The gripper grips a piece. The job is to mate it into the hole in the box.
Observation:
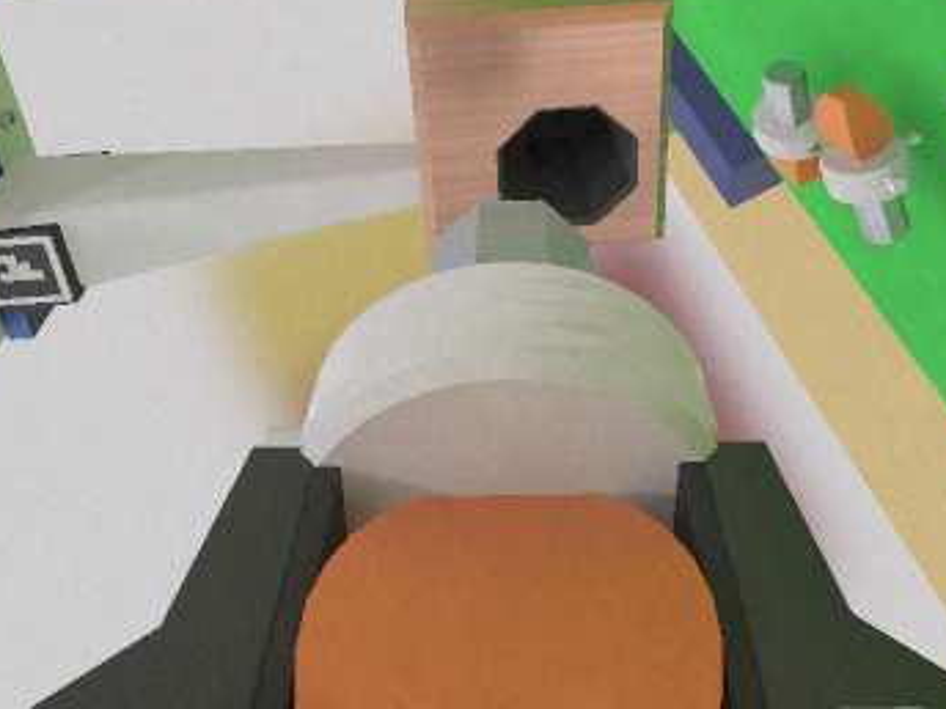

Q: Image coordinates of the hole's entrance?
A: (568, 169)
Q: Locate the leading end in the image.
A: (511, 262)
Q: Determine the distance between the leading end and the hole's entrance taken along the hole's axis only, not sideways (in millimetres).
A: 28 mm
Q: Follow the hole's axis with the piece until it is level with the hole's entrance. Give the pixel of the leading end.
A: (493, 141)
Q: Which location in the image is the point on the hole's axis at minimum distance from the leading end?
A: (601, 292)
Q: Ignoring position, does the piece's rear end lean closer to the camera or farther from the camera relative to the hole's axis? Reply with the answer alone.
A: Closer
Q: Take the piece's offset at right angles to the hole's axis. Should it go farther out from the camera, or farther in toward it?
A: Farther out from the camera, 8 mm.
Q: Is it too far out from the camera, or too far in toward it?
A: Too far in toward the camera, 8 mm.
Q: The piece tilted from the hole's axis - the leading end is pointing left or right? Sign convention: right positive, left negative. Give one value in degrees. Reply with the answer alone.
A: 4
